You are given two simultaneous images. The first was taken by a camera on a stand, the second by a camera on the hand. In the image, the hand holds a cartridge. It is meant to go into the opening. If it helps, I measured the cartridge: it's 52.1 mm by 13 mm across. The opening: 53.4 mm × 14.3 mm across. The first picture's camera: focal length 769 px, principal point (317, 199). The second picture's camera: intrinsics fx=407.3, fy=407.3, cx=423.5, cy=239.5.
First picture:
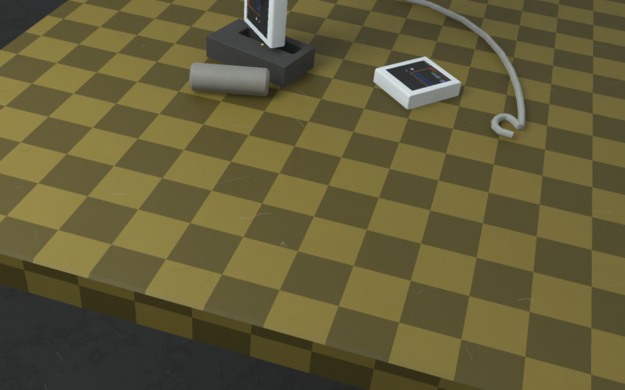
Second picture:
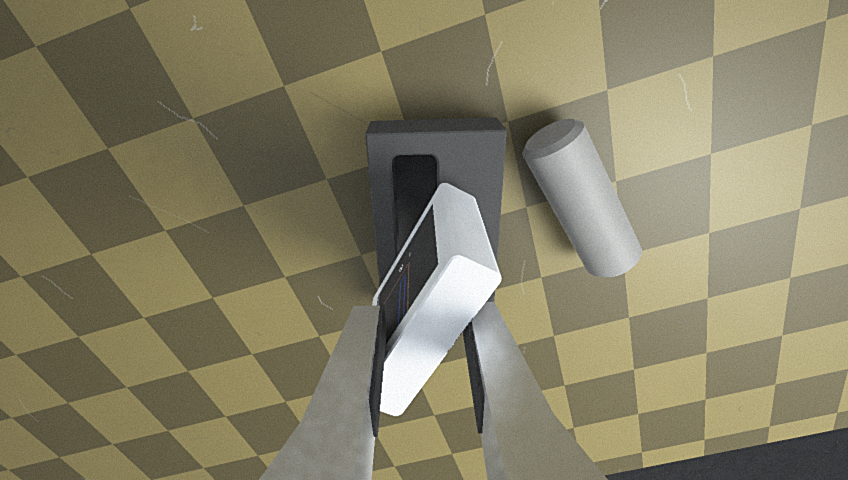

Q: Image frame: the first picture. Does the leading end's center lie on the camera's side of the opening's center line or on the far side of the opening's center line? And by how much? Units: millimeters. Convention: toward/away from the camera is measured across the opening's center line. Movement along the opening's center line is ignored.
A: Far side, 2 mm

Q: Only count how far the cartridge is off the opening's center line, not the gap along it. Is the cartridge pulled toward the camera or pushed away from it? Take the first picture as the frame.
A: pushed

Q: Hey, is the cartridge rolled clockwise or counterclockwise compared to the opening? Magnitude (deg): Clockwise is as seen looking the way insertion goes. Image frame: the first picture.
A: Clockwise, 30°

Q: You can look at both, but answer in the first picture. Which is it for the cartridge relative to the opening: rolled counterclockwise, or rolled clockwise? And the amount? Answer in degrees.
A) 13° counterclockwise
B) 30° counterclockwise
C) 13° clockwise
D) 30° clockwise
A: D

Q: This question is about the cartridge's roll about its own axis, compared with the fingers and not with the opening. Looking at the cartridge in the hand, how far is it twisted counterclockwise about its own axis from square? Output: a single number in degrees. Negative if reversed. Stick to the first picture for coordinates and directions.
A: -30

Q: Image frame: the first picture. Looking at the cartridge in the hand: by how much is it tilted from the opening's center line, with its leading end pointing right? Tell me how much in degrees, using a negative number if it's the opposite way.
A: 0
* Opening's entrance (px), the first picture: (270, 40)
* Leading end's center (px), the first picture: (263, 32)
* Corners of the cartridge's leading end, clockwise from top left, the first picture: (243, 20), (257, 18), (284, 46), (270, 48)
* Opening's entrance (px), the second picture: (416, 231)
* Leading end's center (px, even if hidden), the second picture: (421, 252)
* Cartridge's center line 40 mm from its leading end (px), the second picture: (422, 332)
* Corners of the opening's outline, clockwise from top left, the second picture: (391, 156), (436, 154), (438, 294), (400, 295)
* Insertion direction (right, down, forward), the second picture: [-0.02, -0.48, 0.88]
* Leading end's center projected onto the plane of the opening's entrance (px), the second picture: (420, 245)
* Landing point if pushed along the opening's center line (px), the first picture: (263, 38)

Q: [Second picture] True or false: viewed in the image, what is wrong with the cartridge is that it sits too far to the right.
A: True
